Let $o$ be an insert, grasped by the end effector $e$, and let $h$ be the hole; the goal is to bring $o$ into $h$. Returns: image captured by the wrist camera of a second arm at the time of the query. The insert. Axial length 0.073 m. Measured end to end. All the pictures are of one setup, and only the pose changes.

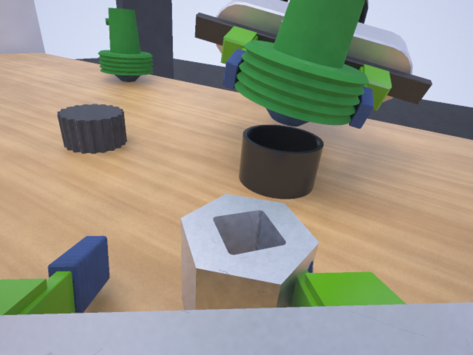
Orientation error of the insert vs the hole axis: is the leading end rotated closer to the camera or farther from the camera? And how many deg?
1° farther
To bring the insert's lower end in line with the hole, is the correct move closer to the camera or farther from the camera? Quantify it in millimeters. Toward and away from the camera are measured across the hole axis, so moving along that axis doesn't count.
12 mm closer
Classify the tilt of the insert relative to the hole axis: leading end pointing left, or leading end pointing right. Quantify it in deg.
10° left
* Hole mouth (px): [282, 137]
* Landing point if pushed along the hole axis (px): [283, 129]

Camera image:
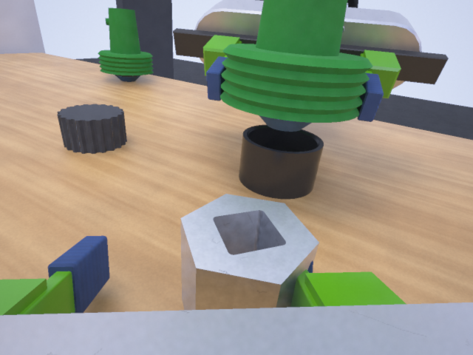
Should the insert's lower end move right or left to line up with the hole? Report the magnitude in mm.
0 mm
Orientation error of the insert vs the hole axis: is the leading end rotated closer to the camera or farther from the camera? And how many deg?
0°
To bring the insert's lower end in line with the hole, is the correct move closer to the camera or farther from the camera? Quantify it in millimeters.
6 mm farther
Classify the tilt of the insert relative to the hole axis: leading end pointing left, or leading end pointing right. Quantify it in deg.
0°
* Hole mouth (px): [282, 137]
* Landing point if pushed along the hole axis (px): [281, 141]

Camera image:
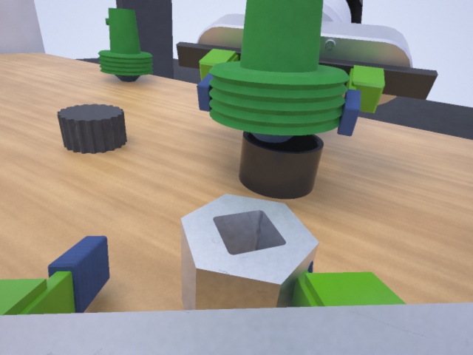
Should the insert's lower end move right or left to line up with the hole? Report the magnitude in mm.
5 mm right
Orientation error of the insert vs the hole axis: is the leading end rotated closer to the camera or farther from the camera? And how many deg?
0°
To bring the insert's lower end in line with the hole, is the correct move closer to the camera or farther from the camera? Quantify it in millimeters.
3 mm farther
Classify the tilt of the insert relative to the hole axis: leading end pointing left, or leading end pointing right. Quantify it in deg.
3° right
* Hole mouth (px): [282, 137]
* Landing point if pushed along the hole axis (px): [271, 137]

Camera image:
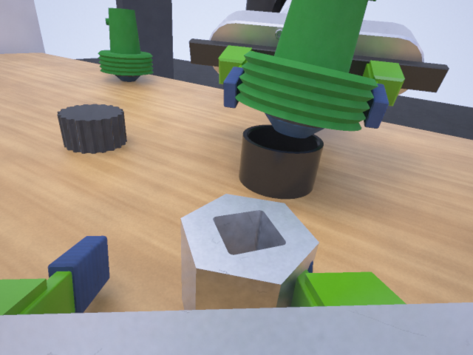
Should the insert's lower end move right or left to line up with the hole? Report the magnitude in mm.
3 mm left
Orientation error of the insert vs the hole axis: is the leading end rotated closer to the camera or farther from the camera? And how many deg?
5° closer
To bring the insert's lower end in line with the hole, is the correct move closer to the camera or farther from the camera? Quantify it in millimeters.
1 mm closer
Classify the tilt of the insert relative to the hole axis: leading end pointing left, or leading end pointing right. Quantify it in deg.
6° left
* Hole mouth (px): [282, 137]
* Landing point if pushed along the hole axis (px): [289, 137]

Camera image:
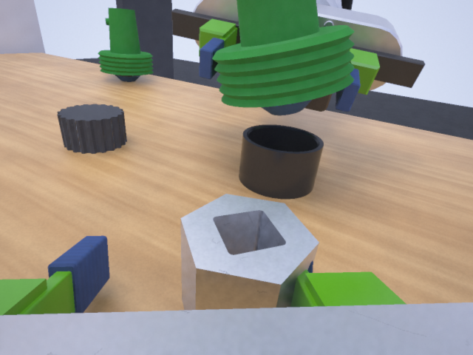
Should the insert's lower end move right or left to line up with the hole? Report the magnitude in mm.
0 mm
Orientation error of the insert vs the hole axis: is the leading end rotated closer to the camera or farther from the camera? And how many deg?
3° farther
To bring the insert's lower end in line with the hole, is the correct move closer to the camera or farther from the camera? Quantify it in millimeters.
4 mm closer
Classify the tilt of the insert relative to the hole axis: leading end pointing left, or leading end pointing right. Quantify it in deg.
15° right
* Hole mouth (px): [282, 137]
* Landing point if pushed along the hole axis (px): [282, 134]
